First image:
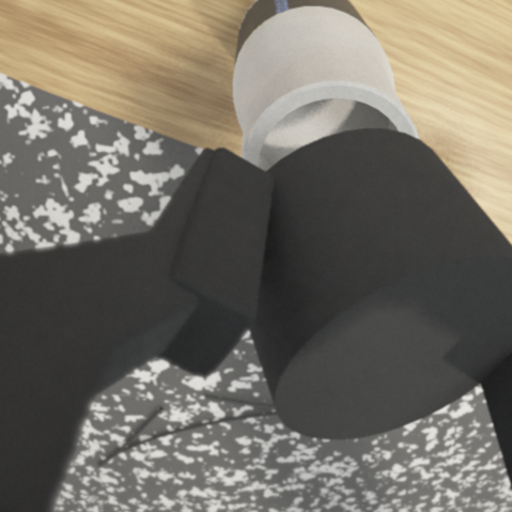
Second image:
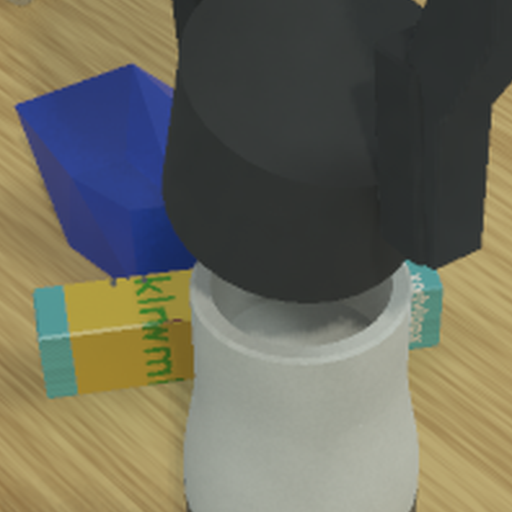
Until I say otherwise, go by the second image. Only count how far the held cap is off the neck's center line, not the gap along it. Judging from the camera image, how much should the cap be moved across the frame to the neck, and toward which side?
1.2 mm toward the right
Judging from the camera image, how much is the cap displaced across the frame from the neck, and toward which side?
1.2 mm toward the left
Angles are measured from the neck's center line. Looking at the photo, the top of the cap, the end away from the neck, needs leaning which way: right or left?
left
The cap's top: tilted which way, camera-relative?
Toward the camera.
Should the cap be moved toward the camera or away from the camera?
away from the camera
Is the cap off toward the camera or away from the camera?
toward the camera
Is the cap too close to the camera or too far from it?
Too close
